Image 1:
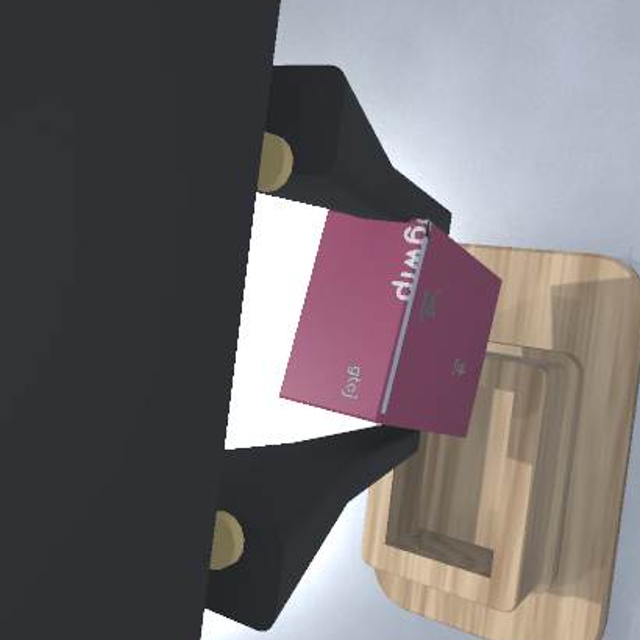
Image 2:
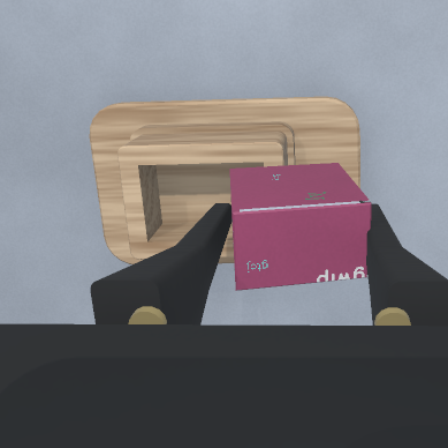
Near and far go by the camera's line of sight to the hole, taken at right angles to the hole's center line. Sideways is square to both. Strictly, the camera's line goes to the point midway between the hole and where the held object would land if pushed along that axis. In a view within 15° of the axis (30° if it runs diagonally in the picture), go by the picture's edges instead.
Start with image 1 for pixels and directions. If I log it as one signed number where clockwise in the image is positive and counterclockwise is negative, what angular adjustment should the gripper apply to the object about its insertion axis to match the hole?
-2°

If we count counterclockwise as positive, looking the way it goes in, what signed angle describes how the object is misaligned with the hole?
-2°

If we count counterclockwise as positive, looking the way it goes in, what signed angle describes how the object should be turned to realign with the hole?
2°

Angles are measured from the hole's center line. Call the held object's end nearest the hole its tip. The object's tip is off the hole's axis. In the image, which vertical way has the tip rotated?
Down

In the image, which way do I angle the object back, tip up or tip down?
Tip up

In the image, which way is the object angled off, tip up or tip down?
Tip down

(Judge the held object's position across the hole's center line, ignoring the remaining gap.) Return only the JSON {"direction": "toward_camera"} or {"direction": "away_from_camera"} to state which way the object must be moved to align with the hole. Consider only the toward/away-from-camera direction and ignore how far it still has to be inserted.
{"direction": "away_from_camera"}

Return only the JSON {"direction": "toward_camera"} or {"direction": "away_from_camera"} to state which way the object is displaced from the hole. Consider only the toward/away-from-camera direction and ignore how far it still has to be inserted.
{"direction": "toward_camera"}

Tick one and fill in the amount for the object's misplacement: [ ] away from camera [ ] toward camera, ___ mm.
Toward camera, 6.6 mm

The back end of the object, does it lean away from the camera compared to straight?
No

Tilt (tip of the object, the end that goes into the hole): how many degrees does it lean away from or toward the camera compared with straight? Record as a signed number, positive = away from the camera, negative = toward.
5°

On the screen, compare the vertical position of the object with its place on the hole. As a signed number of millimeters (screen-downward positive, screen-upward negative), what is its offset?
-23.5 mm

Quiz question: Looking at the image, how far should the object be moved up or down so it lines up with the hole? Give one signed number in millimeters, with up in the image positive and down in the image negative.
-23.5 mm

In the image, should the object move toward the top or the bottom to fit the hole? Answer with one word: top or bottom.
bottom
